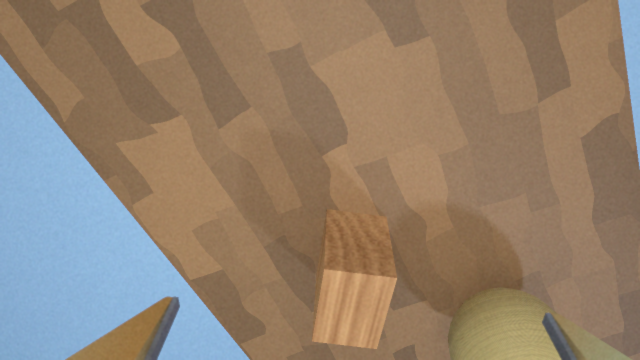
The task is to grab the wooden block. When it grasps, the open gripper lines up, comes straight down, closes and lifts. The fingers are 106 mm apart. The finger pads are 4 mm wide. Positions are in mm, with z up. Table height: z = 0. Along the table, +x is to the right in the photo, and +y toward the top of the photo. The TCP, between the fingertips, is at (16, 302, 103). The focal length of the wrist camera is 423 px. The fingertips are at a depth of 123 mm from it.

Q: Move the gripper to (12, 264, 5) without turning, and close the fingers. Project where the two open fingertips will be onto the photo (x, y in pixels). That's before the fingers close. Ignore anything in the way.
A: (243, 217) and (440, 225)

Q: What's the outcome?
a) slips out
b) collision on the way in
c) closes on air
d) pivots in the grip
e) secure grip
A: e
